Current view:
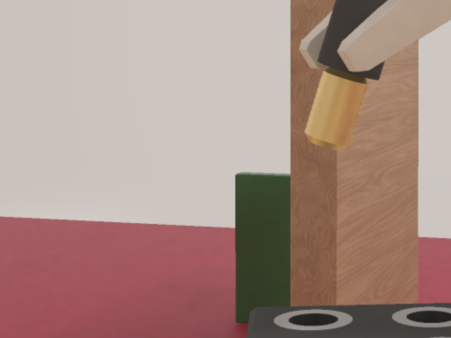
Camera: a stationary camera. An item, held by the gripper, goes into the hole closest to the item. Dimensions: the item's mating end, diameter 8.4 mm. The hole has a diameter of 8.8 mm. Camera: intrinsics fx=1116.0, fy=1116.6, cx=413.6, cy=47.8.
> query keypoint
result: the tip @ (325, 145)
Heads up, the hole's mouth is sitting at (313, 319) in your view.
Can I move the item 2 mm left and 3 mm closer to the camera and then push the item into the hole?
Not yet. Tilt the item's top 17° left and 3° farther from the camera, pivoting on its tip. Then make that move, and slide it straight in.
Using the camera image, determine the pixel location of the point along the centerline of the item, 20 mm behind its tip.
(358, 38)
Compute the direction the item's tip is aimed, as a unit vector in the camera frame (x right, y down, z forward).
[-0.30, 0.95, 0.05]
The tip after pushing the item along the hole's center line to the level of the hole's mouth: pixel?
(325, 315)
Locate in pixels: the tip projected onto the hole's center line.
(313, 147)
